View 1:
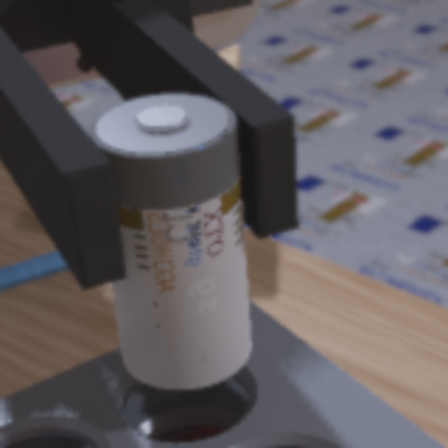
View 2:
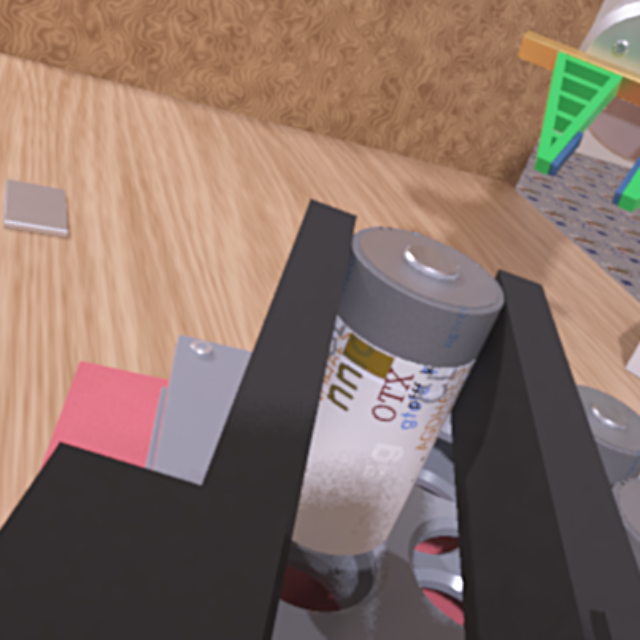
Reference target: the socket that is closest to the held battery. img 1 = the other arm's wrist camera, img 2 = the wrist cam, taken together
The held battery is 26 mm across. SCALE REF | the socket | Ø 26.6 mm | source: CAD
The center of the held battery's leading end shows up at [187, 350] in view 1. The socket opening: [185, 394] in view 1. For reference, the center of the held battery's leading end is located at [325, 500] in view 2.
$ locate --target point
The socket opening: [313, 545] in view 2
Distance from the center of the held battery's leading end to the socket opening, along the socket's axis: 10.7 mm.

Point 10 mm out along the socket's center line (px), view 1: [180, 355]
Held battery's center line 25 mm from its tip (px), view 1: [175, 244]
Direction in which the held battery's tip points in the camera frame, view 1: [0.05, 0.82, 0.57]
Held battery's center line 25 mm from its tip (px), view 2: [373, 391]
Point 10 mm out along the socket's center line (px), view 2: [331, 505]
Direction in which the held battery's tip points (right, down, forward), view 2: [-0.37, 0.85, 0.36]
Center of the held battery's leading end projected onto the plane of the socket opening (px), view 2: [305, 543]
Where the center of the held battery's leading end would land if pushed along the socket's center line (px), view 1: [191, 392]

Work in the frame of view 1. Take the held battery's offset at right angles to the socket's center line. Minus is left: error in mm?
1.4 mm

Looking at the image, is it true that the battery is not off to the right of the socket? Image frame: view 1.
No

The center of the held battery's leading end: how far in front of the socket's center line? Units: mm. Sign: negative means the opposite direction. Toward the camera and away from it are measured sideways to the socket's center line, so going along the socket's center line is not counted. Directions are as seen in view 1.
-0.5

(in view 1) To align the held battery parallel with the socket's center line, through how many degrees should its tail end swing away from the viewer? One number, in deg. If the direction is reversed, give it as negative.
0
